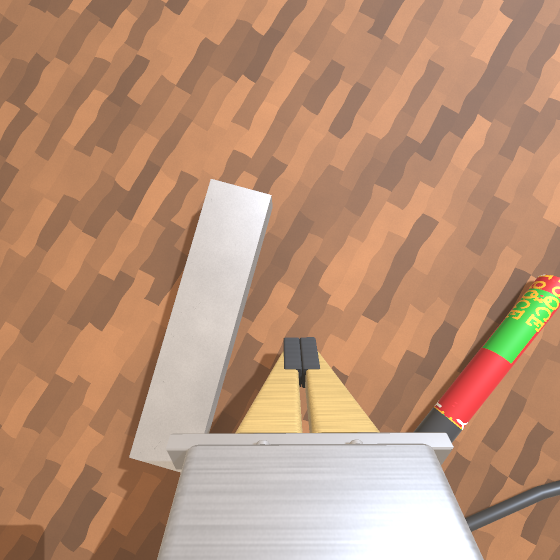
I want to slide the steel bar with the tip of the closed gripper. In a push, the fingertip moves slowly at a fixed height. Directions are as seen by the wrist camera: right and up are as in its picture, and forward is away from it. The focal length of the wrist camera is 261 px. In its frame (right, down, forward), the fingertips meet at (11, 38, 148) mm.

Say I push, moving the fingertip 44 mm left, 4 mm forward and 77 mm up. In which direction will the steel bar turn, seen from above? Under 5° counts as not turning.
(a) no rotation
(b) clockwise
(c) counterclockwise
c

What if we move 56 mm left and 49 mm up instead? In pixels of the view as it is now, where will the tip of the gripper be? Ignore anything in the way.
(199, 260)

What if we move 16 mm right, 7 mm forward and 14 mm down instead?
(325, 368)
